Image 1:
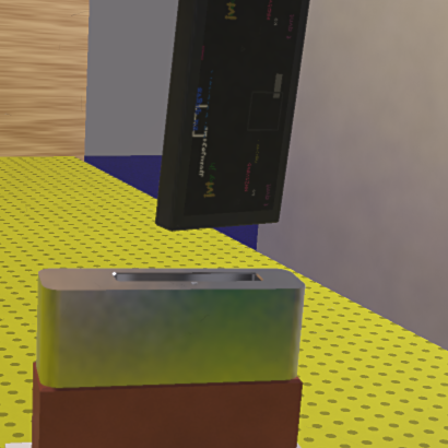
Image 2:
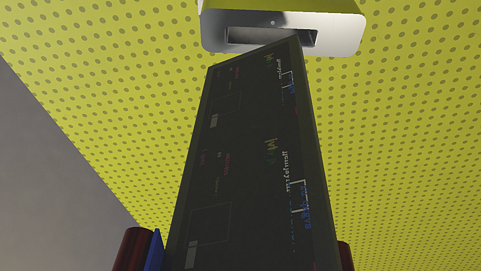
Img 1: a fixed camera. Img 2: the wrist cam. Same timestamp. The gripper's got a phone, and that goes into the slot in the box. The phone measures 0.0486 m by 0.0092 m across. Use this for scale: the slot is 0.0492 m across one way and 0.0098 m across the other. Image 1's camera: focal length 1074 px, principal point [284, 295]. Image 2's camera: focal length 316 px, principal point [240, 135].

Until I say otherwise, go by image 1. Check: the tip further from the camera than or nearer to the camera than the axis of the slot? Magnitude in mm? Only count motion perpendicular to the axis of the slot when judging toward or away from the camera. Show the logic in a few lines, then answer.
Image 1: tip at [219, 223], slot at [188, 276]
Image 2: tip at [253, 58], slot at [271, 37]
Let g be the gap along the axis, d the offset away from image 1's camera, and s the offset to the right in image 1
s ≈ 8.9 mm
In image 1 it looks 18.3 mm out along the axis: 0.96 g + 0.27 d = 18.3
In image 2 it looks 8.6 mm out along the axis: 0.47 g + 0.78 d - 0.4 s = 8.6
Solving: g = 17.7 mm, d = 4.9 mm
Answer: Further, 4.9 mm

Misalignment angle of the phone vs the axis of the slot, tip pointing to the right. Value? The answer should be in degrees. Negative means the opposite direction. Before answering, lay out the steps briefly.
Tip at [219, 223]
50 mm back along its center line: [237, 73]
If it were straight, that would be at [229, 72]
The difference has a component of 8.3 px to the right
At about 3.11 px/mm, that's 8.3 / 3.11 = 2.7 mm
Its rear end leans asin(2.7 / 50) = 3° that way, so its tip points to the left
Answer: -3

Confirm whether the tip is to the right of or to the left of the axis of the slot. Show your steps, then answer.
Tip at [219, 223], slot at [188, 276]
Gap along the axis ≈ 17.7 mm
Pushed straight in, it lands at [215, 274]
Its miss has a component of 26.6 px to the right
Scale that way ≈ 2.97 px/mm
Offset = 26.6 / 2.97 = 9.0 mm
Answer: Right

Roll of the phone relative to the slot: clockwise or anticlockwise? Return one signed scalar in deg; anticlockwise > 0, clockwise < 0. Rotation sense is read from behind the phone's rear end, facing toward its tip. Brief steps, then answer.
Across its tip, its midline runs from [163, 228] to [270, 219]
Matched to the slot, that would run from [149, 219] to [285, 228]
So it's rolled about 26° anticlockwise
Answer: 26

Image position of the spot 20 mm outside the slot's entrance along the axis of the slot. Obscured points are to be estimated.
[192, 218]

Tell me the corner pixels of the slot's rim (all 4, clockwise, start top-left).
[113, 272], [255, 272], [263, 280], [117, 281]

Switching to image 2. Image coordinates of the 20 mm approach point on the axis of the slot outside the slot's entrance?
[273, 56]

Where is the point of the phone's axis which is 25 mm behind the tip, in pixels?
[252, 86]

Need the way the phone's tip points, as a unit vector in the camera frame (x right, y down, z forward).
[0.05, -0.69, 0.72]

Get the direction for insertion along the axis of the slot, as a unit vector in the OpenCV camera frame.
[0.00, -0.71, 0.71]

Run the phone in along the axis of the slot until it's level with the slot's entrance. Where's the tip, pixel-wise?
[252, 40]

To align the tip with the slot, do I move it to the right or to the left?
Right
